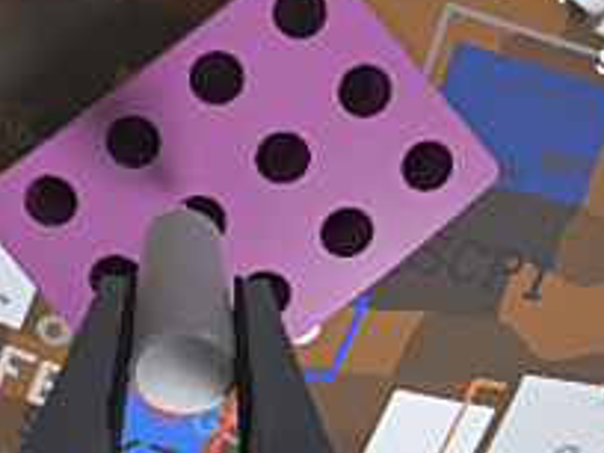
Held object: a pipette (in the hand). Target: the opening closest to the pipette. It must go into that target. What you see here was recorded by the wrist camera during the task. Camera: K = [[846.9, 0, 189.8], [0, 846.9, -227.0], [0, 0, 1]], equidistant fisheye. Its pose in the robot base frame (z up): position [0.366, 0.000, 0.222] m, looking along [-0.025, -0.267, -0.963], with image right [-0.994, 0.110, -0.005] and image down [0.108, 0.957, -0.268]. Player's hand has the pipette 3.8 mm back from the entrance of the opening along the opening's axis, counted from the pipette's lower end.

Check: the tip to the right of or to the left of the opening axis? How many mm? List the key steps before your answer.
Tip at [180, 204], opening at [199, 221]
Gap along the axis ≈ 3.8 mm
Pushed straight in, it lands at [181, 201]
Its miss has a component of 18.0 px to the left
Scale that way ≈ 4.32 px/mm
Offset = 18.0 / 4.32 = 4.2 mm
Answer: Left, 4.2 mm
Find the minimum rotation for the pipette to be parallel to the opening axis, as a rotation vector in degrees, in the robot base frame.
[8, 0, 0]
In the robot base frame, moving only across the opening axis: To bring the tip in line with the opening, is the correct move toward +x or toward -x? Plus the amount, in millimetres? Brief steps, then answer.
Move to the right ≈ 4.2 mm, along [-0.99, 0.11, 0.00]
Move toward the bottom of the picture ≈ 5.1 mm, along [0.11, 0.99, 0.00]
x: 4.2 × -0.99 + 5.1 × 0.11 = -3.6 mm
Answer: -x, 3.6 mm
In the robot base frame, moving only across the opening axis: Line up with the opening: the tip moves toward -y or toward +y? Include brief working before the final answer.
Move to the right ≈ 4.2 mm, along [-0.99, 0.11, 0.00]
Move toward the bottom of the picture ≈ 5.1 mm, along [0.11, 0.99, 0.00]
y: 4.2 × 0.11 + 5.1 × 0.99 = 5.5 mm
Answer: +y
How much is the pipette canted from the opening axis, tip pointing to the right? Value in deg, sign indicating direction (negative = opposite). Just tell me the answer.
-1
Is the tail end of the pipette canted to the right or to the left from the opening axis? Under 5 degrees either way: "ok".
ok
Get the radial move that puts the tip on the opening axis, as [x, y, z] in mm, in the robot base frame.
[-3.6, 5.5, 0.0]
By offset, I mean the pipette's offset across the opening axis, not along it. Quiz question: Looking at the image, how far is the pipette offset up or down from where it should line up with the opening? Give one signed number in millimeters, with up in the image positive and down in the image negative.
+5.1 mm
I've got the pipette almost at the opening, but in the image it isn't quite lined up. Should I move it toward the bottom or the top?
bottom
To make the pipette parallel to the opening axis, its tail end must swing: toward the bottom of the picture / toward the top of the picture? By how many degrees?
Up, 8 degrees
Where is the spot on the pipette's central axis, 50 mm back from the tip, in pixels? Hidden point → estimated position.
[182, 305]
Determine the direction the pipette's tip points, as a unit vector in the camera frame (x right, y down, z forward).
[-0.02, 0.13, 0.99]
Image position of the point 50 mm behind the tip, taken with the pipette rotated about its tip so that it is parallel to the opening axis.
[176, 270]
